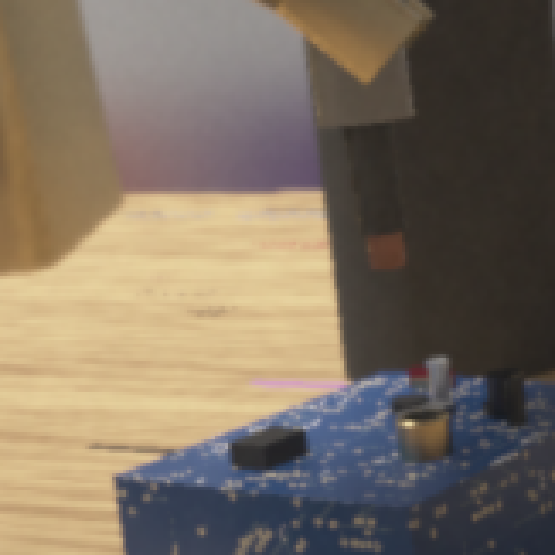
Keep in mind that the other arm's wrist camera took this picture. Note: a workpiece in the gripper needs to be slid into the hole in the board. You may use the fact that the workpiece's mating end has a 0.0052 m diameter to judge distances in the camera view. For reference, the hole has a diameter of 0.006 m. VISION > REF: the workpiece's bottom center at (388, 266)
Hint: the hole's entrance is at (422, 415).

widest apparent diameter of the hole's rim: 39 px
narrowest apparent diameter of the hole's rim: 10 px
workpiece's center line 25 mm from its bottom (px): (364, 105)
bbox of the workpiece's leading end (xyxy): [371, 262, 405, 269]
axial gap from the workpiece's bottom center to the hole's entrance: 24.2 mm
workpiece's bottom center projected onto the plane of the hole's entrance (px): (406, 417)
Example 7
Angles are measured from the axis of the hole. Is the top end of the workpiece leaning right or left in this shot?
Left.
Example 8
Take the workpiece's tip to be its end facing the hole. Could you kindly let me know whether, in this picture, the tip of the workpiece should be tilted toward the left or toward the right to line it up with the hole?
The tip should be tilted toward the left.
